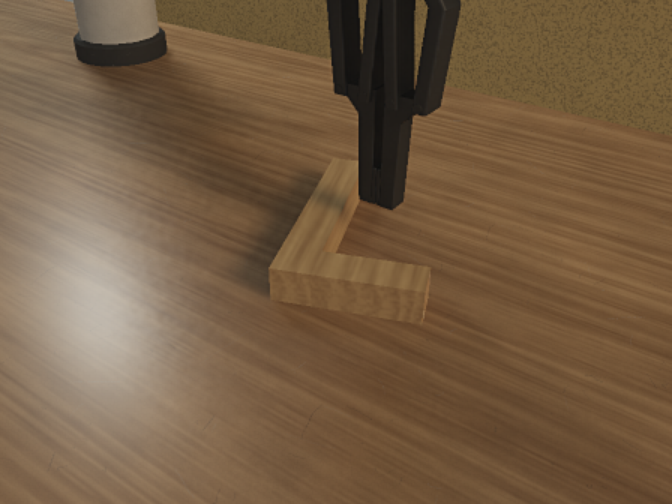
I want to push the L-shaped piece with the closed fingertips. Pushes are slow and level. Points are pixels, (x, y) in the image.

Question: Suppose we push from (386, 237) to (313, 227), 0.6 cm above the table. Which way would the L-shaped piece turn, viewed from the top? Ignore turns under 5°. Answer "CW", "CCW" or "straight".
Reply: CCW
